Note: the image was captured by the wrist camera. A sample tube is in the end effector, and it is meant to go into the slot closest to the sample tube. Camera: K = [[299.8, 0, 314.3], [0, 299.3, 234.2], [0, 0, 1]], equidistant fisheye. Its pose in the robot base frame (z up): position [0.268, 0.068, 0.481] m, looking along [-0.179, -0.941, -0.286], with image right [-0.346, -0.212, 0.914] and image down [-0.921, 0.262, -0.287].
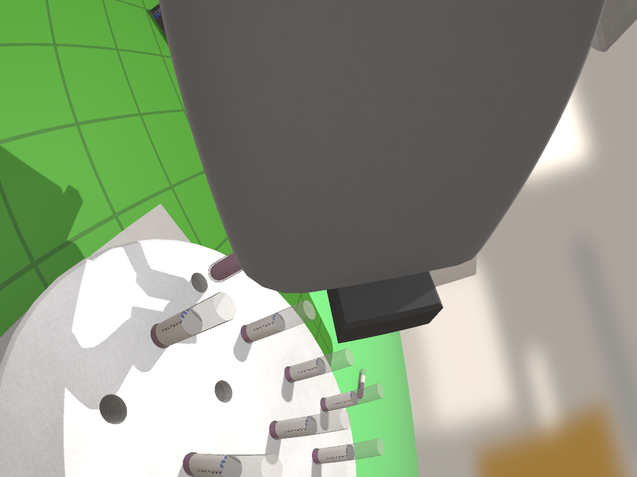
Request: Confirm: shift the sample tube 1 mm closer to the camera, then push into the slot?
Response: Yes. It's already straight, so go ahead.
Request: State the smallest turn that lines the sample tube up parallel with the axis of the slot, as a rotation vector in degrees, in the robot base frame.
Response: [0, 0, 0]
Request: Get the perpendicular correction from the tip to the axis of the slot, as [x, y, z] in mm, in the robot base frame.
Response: [0.3, 1.3, -0.1]
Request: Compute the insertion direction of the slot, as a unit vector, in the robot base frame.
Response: [-0.19, -0.04, -0.98]
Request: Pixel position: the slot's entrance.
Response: (199, 282)
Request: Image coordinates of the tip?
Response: (211, 276)
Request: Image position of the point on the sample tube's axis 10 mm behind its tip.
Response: (228, 266)
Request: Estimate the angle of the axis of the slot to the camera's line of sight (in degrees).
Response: 46°
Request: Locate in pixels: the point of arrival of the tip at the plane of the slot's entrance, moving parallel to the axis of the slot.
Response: (201, 282)
